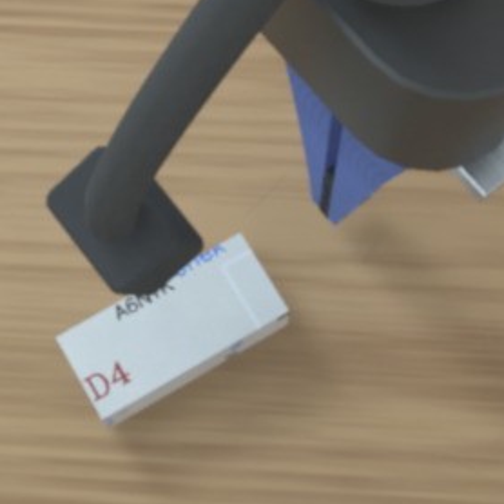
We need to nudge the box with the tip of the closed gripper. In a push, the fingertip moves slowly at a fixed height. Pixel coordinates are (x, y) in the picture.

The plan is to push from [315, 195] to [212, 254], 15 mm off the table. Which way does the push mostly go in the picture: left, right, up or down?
left

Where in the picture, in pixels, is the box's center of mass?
[174, 330]

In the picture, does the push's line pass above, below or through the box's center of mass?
Above it

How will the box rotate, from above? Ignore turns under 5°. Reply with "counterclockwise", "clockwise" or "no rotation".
counterclockwise
